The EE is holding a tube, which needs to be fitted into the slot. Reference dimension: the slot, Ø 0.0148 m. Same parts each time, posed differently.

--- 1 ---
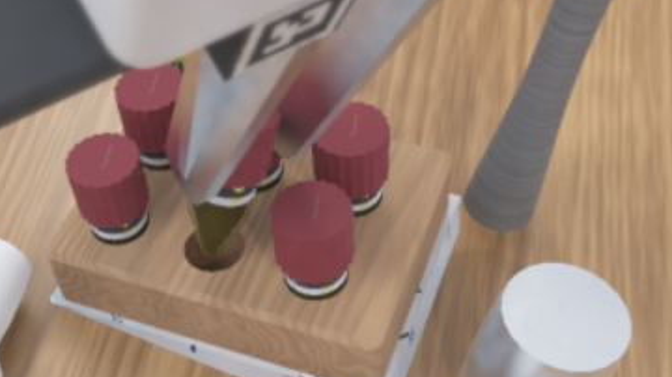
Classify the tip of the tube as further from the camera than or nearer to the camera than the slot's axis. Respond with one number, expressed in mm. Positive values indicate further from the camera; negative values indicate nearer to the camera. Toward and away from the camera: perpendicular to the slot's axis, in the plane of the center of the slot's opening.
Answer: -3.4
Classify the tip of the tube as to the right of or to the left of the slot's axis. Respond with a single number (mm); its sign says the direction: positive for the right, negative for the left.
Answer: -1.3
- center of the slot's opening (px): [214, 247]

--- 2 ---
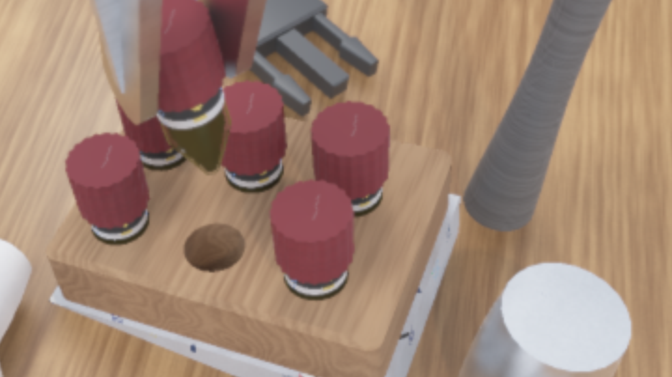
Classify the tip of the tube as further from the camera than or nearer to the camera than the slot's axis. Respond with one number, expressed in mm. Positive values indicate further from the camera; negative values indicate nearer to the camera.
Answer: -0.8
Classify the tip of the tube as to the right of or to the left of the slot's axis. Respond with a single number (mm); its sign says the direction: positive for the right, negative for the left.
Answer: 2.6
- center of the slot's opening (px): [214, 247]

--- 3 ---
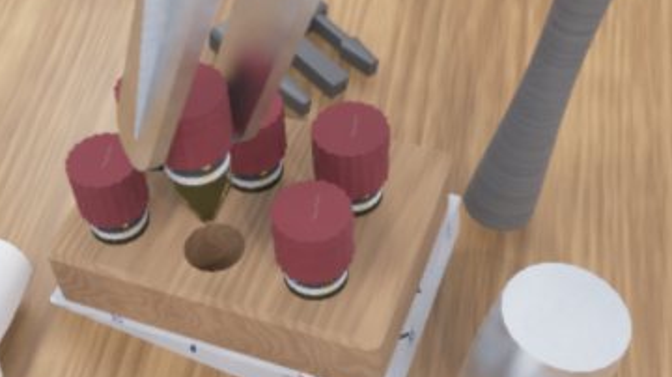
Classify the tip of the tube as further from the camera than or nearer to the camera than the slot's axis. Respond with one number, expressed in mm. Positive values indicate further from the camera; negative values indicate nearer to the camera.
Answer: 0.0
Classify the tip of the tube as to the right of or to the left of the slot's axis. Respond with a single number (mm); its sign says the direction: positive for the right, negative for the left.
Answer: -0.2
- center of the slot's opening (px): [214, 247]

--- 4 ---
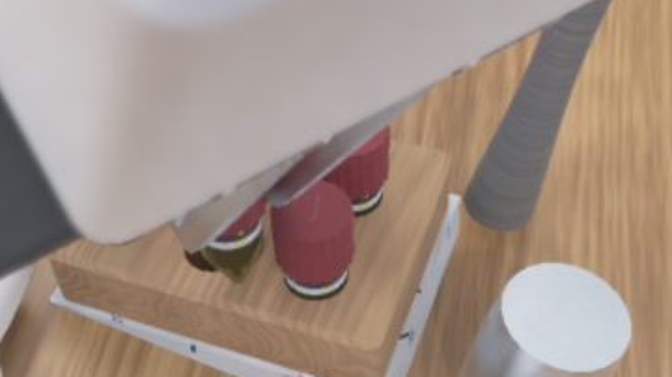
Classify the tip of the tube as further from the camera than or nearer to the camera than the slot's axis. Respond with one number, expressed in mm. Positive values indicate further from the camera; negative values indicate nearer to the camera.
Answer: -11.5
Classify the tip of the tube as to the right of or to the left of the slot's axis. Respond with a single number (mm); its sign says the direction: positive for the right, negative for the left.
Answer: 4.2
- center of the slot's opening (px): [214, 247]

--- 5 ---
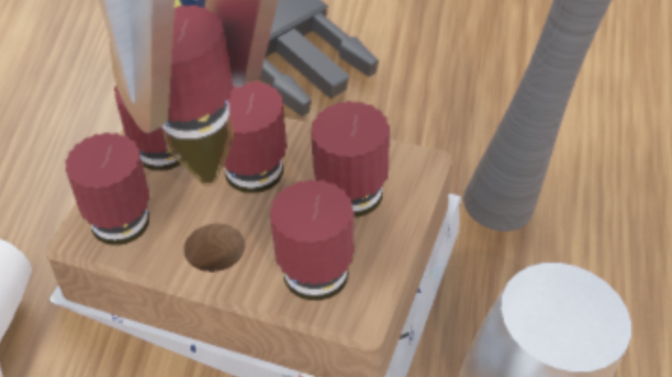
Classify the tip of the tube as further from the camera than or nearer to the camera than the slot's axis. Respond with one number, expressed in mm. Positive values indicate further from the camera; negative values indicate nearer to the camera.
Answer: -2.6
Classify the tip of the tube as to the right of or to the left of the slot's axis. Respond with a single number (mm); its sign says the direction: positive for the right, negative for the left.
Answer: 1.6
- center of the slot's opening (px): [214, 247]
